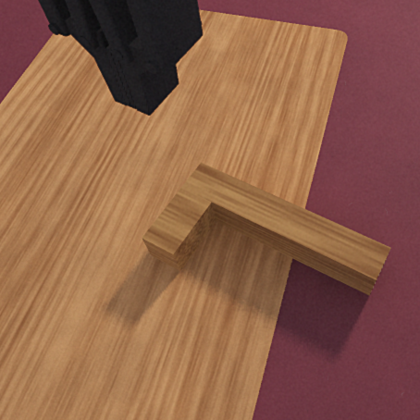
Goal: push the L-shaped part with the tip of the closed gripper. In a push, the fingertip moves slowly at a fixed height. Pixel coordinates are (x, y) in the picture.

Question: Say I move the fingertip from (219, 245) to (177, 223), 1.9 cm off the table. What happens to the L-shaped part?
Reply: It slides, and turns clockwise by about 5° (seen from above).
